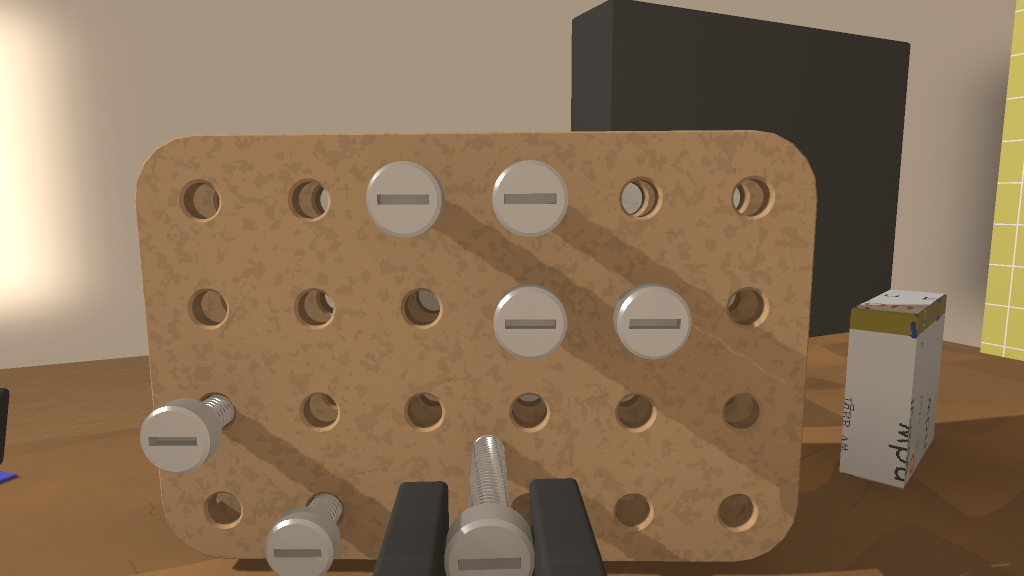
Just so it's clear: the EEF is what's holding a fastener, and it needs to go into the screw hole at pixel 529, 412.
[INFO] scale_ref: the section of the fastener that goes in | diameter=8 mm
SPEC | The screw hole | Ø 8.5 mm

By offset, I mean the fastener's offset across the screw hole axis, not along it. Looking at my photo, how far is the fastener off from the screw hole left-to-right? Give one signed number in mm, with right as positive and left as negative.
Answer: -9.3 mm
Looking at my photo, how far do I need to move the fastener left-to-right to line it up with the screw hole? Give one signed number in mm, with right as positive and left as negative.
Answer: +9.3 mm
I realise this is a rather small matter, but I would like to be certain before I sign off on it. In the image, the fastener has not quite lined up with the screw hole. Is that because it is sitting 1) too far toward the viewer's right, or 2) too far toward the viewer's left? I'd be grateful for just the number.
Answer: 2
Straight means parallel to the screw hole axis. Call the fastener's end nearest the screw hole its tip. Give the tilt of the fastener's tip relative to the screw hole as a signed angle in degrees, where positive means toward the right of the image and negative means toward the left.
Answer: -3.5°
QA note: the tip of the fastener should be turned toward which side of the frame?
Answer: Right
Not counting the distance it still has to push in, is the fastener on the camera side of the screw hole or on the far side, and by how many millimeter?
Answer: On the far side, 9.8 mm.
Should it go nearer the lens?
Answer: Yes
